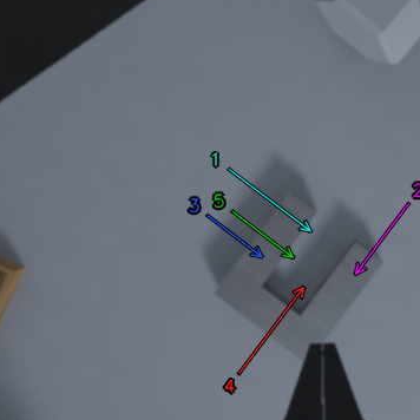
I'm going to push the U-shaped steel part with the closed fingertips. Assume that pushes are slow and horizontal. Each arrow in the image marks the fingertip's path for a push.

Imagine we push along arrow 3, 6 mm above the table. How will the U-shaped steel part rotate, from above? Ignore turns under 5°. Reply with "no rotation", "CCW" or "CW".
no rotation
